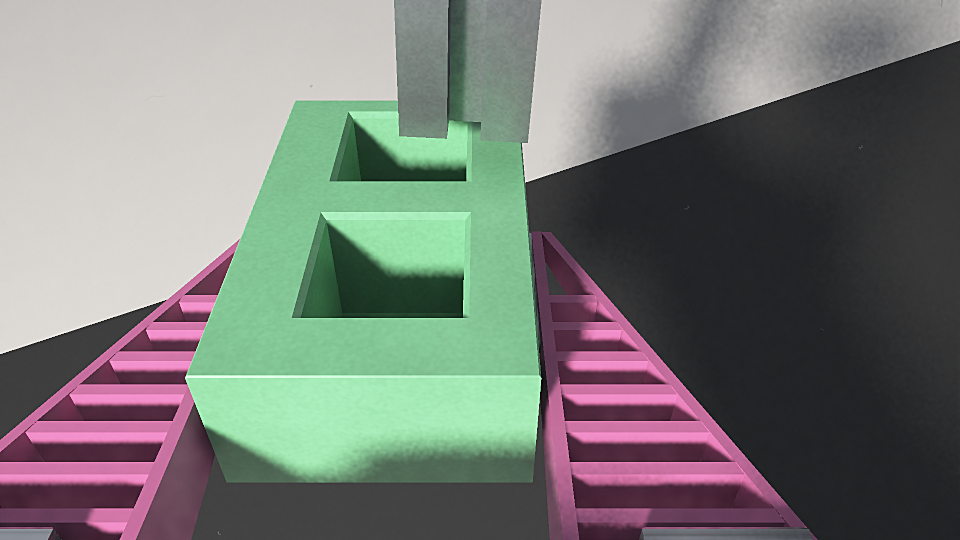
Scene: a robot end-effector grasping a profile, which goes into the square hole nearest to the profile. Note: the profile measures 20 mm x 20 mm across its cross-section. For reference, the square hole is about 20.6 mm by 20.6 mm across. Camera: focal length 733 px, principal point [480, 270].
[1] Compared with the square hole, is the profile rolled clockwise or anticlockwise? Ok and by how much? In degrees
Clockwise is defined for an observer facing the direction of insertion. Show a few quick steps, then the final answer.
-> Across its leading end, its midline runs from [406, 104] to [526, 110]
Matched to the square hole, that would run from [406, 105] to [526, 109]
So it's rolled about 2° clockwise
So: clockwise, 2°
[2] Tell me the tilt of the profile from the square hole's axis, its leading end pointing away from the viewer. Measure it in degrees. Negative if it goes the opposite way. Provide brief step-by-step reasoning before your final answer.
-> Leading end at [466, 107]
10 mm back along its center line: [468, 50]
If it were straight, that would be at [465, 50]
The difference has a component of 0.4 px toward the viewer
At about 2.76 px/mm, that's 0.4 / 2.76 = 0.1 mm
Its rear end leans asin(0.1 / 10) = 1° that way, so its leading end points away from the viewer
So: 1
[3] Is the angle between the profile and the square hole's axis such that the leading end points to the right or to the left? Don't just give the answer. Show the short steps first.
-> Leading end at [466, 107]
10 mm back along its center line: [468, 50]
If it were straight, that would be at [465, 50]
The difference has a component of 2.5 px to the right
At about 6.39 px/mm, that's 2.5 / 6.39 = 0.4 mm
Its rear end leans asin(0.4 / 10) = 2° that way, so its leading end points to the left
So: left
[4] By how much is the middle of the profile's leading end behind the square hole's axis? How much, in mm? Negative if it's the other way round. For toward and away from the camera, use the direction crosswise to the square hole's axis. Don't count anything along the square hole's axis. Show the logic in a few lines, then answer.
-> Leading end at [466, 107], square hole at [405, 144]
Gap along the axis ≈ 5.6 mm
Pushed straight in, it lands at [466, 137]
Its miss has a component of 5.0 px away from the viewer
Scale that way ≈ 3.08 px/mm
Offset = 5.0 / 3.08 = 1.6 mm
So: 1.6
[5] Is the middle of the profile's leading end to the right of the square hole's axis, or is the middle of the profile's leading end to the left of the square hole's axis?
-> right
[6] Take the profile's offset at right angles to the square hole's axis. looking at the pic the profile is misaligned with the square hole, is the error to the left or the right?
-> to the right
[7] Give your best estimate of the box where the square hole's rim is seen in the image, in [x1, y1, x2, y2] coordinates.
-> [335, 114, 467, 178]
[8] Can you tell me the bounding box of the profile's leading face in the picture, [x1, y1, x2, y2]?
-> [399, 76, 527, 143]
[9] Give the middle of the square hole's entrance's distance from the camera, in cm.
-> 12.6 cm
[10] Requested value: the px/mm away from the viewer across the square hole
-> 3.1
